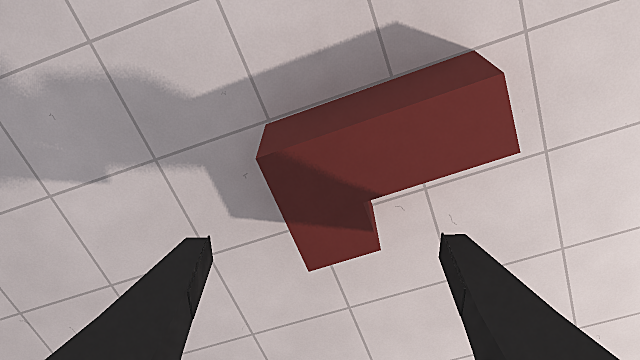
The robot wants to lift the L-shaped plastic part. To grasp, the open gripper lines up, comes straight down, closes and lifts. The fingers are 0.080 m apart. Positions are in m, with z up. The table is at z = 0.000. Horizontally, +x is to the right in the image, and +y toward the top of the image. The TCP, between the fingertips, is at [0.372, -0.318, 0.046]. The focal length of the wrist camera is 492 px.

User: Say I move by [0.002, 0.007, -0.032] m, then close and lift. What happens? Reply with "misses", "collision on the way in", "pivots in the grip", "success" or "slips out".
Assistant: success
